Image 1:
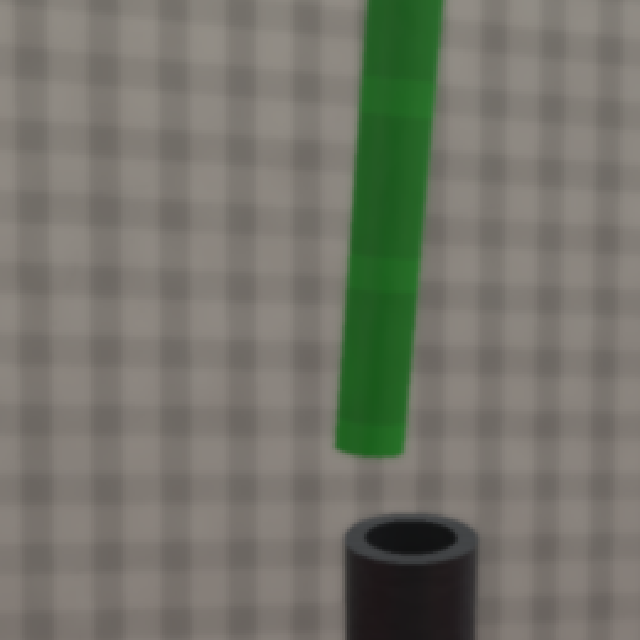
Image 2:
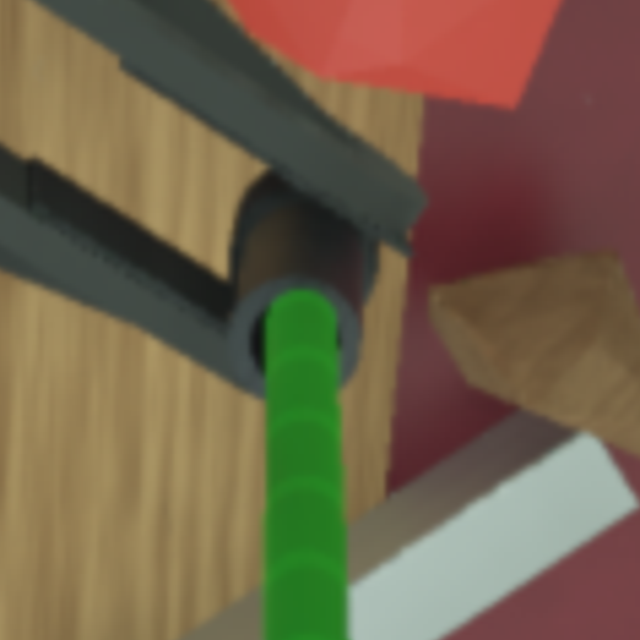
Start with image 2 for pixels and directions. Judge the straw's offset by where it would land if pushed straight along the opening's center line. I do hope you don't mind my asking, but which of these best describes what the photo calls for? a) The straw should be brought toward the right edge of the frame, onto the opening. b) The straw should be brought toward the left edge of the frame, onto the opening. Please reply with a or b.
b

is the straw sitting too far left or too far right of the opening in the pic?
too far right

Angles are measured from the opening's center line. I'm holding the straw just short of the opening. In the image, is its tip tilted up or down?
Up

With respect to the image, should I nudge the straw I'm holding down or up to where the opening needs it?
down

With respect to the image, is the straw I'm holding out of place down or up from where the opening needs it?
up

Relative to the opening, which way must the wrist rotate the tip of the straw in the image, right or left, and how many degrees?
Right, 2 degrees
